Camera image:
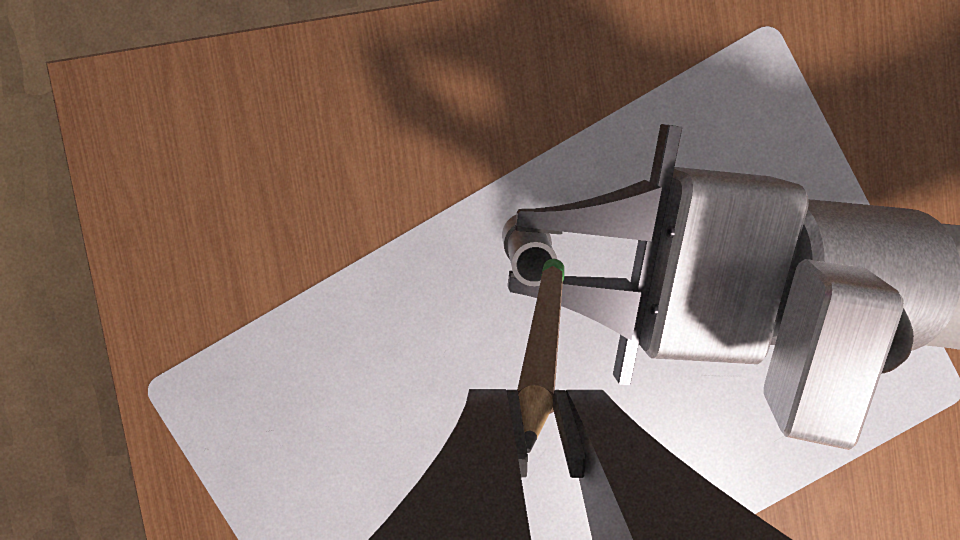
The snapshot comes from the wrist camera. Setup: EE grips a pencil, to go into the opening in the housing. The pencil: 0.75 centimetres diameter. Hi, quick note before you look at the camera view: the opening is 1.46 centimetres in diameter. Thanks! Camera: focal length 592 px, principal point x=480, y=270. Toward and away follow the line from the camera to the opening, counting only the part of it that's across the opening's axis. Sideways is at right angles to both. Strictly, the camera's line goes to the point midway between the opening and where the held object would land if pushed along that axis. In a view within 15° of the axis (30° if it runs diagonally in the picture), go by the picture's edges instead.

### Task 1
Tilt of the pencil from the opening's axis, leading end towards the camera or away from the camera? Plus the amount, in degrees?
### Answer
Away, 8°
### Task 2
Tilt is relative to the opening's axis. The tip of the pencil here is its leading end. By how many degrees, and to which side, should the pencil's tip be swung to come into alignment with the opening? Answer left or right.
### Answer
7 degrees, left
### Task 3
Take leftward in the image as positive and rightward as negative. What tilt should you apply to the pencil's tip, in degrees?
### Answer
7°
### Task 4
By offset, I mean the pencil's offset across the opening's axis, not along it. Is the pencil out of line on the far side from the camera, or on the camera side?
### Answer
On the camera side, 5.4 mm.
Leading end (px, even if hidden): x=553, y=268
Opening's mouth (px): x=534, y=264
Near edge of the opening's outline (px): x=528, y=248
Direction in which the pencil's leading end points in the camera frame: [0.15, -0.23, 0.96]
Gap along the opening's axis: 27.7 mm
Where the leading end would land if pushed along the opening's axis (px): x=544, y=246
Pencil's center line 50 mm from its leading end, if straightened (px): x=578, y=325
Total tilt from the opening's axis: 11°
